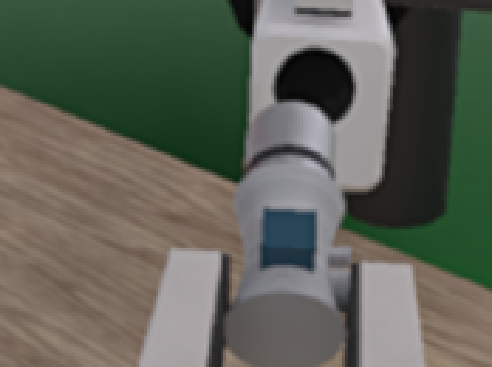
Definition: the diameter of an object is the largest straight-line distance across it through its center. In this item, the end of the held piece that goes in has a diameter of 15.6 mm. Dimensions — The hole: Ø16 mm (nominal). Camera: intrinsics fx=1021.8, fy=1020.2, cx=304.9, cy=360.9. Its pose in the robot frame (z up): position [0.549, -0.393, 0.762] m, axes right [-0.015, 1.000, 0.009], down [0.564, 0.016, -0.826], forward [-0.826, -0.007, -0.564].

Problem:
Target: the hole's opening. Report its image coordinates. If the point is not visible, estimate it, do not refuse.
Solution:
(314, 88)

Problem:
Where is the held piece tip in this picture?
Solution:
(291, 136)

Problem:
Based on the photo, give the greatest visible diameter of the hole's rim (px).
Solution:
78 px

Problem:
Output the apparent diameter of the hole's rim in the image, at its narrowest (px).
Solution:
77 px

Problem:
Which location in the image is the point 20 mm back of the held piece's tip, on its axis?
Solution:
(288, 213)

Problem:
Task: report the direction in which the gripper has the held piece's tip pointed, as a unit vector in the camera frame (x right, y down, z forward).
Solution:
[0.02, -0.78, 0.63]

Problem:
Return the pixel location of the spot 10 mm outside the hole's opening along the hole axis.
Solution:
(314, 102)

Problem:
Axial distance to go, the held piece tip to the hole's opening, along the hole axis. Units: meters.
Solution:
0.032 m

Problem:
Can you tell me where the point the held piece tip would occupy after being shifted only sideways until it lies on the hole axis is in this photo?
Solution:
(313, 138)

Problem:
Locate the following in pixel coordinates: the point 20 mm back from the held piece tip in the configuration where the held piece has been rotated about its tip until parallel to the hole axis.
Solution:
(287, 175)

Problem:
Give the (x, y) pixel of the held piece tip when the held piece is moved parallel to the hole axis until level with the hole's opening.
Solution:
(295, 86)

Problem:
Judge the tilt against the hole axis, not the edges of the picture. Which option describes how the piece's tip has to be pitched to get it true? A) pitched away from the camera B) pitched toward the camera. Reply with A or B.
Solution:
A

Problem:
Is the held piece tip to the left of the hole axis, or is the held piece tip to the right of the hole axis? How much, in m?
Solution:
left, 0.004 m

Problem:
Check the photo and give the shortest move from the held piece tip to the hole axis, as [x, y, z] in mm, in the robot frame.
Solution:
[0.0, 3.9, -0.4]

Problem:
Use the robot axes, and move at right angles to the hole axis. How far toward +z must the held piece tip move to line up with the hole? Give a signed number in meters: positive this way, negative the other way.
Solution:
0.000

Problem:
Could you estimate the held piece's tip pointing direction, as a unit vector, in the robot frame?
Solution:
[-0.96, 0.00, 0.29]

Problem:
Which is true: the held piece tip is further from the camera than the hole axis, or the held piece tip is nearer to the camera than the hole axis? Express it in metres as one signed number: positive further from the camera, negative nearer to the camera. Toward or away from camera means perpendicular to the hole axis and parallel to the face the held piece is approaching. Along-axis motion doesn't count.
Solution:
0.000

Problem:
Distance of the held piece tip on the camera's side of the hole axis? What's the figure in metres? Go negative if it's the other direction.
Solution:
0.000

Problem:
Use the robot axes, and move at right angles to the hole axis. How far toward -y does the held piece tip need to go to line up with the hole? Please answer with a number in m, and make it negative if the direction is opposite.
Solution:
-0.004

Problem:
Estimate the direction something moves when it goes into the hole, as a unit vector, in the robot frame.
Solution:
[-1.00, 0.00, -0.07]
